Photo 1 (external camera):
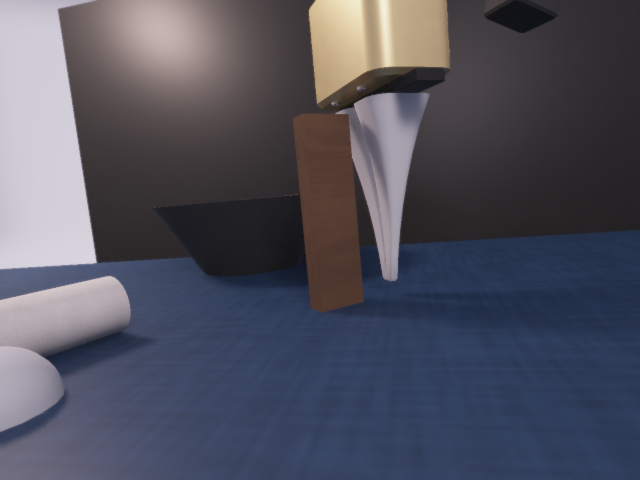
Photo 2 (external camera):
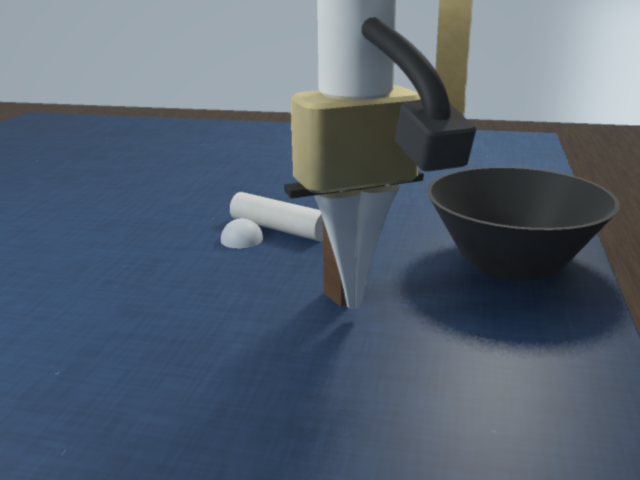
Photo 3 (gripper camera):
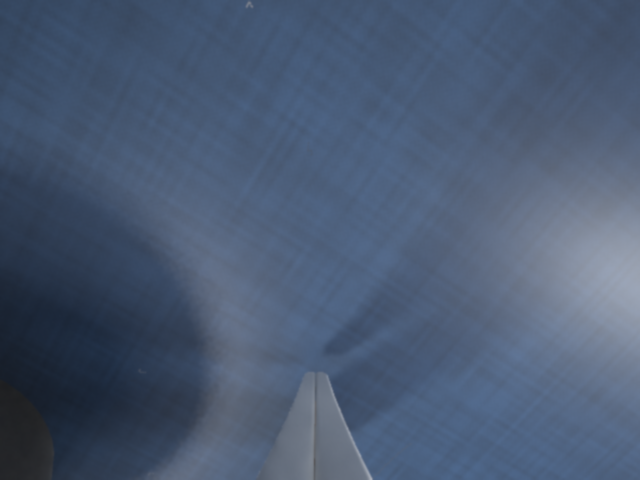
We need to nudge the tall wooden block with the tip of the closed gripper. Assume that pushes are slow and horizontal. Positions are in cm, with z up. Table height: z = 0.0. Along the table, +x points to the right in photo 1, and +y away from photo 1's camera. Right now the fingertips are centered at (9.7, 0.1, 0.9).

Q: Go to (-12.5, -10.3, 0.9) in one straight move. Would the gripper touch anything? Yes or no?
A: Yes
